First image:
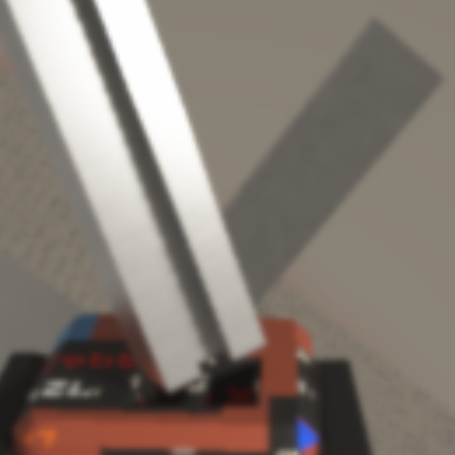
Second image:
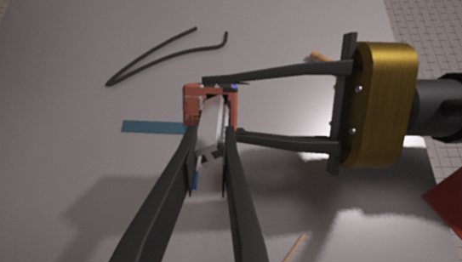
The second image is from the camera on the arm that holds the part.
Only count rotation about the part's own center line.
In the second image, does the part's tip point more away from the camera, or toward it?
Away

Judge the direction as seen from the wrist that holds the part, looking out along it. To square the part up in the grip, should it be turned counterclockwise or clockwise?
Clockwise

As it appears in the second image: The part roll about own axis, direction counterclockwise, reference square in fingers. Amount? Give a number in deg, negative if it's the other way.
25

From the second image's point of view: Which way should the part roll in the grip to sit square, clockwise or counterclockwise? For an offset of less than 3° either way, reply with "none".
Clockwise
